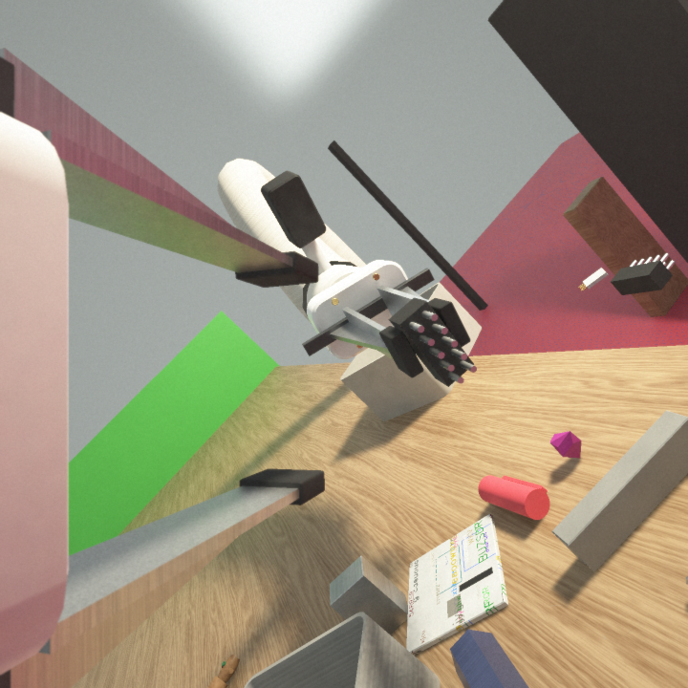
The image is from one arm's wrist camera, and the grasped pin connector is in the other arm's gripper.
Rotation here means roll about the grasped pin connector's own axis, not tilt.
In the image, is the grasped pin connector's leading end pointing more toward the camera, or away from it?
toward
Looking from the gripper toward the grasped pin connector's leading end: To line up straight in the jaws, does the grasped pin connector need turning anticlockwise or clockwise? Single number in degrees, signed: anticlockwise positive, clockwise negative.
9.6
